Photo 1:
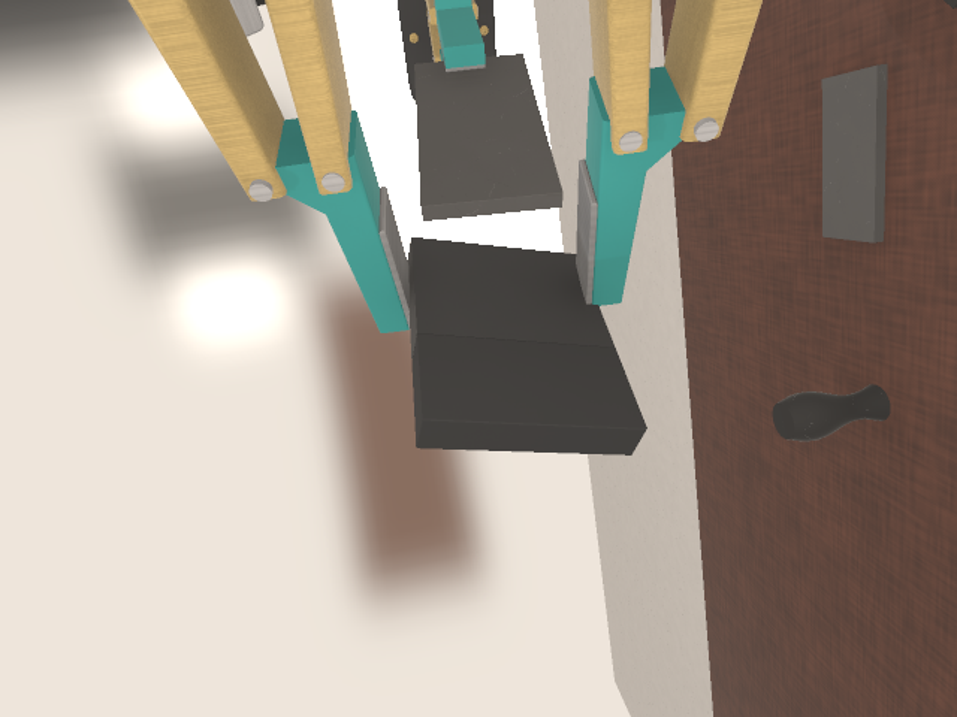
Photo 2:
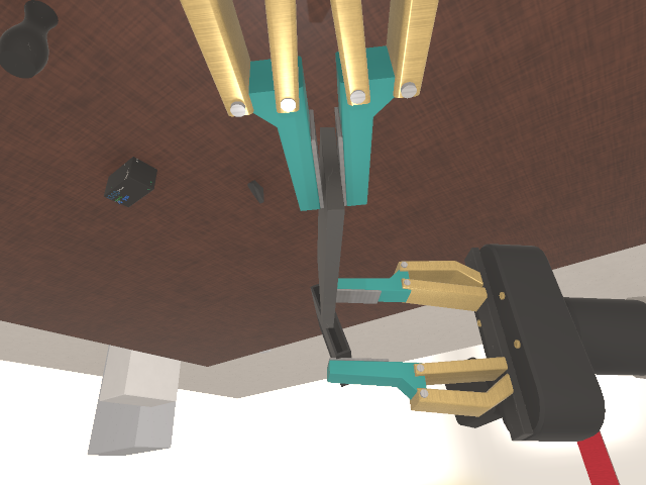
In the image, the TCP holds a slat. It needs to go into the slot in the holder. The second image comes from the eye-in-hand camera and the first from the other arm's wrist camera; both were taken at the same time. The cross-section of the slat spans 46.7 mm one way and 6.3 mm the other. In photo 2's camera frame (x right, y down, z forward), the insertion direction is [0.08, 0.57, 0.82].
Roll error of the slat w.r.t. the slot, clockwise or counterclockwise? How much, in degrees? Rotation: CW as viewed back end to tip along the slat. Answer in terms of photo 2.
15 degrees clockwise
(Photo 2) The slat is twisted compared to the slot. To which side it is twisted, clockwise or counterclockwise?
Clockwise
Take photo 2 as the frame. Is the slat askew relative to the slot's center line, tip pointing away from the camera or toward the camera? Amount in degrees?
1 degree toward
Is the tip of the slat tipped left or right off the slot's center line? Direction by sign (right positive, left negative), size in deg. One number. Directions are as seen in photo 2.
-6
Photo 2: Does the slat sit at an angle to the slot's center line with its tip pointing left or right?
left
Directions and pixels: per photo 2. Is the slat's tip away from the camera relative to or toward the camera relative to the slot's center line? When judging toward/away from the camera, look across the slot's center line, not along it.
away
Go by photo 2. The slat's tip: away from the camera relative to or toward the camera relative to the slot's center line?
away
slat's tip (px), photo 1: [492, 207]
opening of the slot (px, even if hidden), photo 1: [493, 259]
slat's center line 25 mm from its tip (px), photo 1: [485, 163]
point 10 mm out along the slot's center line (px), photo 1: [489, 240]
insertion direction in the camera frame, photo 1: [0.11, 0.68, -0.72]
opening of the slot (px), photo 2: [329, 317]
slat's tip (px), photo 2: [324, 290]
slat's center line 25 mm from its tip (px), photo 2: [326, 267]
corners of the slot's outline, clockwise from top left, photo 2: [312, 287], [322, 284], [348, 349], [337, 353]
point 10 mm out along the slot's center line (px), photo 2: [328, 310]
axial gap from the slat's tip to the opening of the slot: 29.4 mm
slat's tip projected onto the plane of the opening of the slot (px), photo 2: [328, 312]
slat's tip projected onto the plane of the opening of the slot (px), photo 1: [505, 259]
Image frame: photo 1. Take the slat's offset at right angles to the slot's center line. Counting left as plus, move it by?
3.3 mm
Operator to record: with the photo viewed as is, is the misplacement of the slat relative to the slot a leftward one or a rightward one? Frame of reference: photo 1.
Rightward
